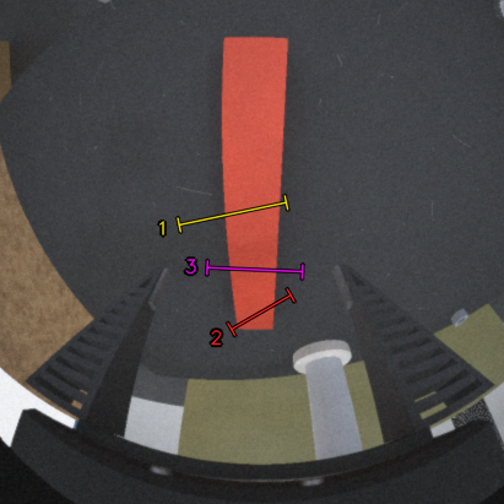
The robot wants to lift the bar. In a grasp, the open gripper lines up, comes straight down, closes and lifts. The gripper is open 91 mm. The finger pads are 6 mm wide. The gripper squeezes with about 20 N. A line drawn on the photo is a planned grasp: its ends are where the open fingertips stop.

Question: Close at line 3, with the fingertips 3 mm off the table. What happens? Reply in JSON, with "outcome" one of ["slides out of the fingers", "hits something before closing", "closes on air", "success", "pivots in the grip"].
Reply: {"outcome": "success"}
